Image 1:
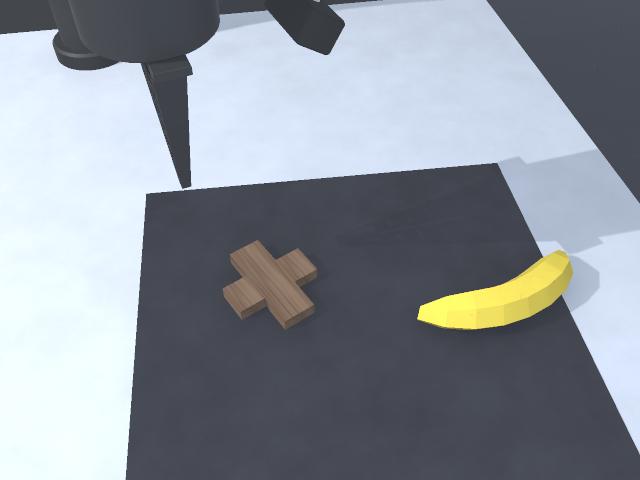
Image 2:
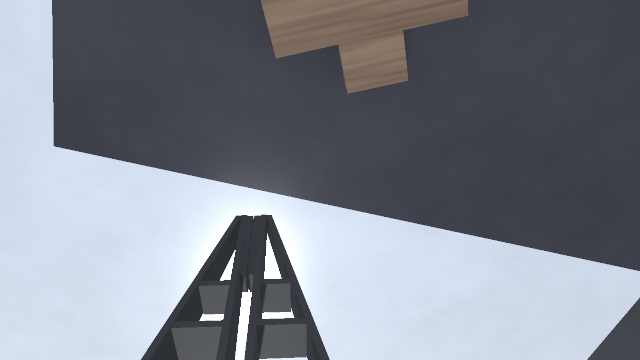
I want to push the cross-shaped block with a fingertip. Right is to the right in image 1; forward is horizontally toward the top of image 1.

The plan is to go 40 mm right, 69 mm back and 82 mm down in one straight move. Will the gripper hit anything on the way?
No.
